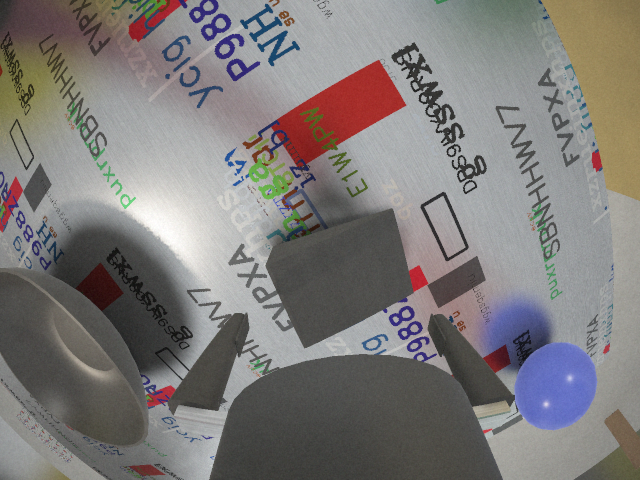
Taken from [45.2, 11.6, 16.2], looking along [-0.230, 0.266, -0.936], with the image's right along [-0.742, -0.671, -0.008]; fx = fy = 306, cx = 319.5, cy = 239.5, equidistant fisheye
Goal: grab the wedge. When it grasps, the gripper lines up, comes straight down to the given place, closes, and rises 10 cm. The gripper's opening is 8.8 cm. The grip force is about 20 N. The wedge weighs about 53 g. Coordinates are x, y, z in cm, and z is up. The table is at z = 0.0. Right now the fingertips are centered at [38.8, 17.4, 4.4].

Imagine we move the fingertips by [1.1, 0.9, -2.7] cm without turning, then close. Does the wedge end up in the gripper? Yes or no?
No
